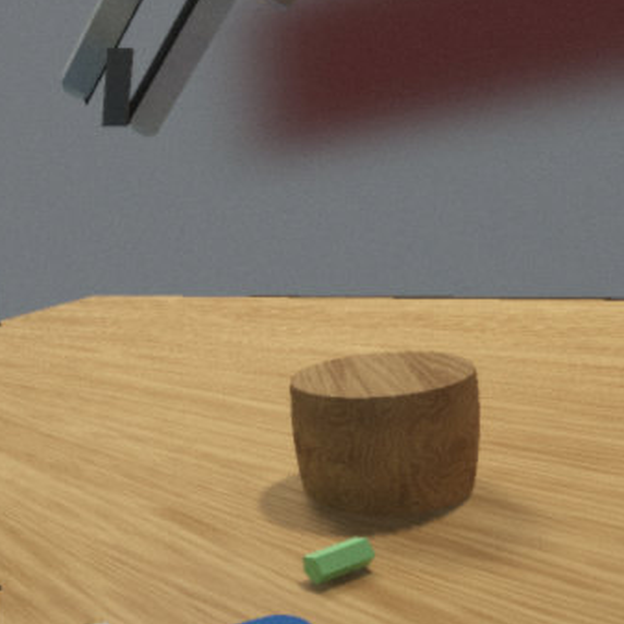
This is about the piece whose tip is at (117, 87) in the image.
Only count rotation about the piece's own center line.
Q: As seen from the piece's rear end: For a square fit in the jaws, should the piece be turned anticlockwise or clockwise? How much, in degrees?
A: anticlockwise, 25°

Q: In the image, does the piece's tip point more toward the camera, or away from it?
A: toward

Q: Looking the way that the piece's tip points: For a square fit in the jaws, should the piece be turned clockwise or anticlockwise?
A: anticlockwise

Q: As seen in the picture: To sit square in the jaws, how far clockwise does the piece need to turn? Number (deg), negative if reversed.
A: 25

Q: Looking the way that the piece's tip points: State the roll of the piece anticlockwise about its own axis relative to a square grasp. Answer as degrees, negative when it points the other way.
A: -25
